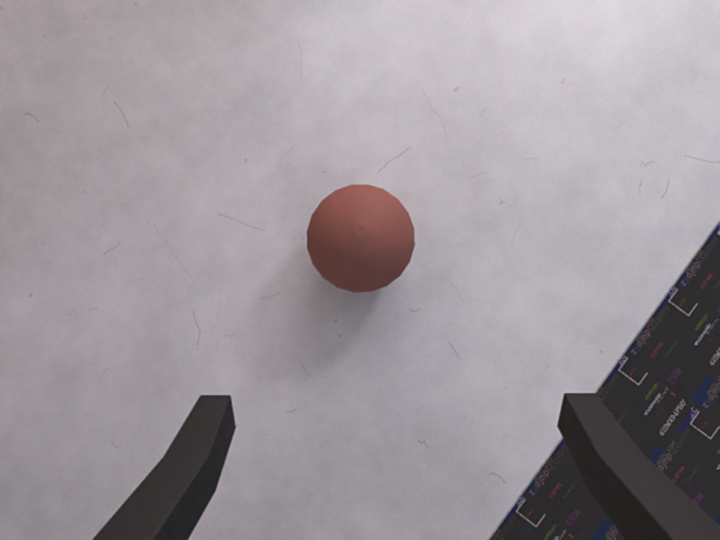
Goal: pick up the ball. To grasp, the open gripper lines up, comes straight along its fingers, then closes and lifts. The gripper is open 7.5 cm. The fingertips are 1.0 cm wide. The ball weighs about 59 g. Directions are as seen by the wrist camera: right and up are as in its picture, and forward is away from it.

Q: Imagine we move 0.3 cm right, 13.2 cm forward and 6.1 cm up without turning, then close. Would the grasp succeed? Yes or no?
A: No

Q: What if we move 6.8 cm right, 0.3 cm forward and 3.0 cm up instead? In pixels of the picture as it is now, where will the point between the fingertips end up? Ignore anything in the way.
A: (686, 278)

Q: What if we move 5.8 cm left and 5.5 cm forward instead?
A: (214, 365)
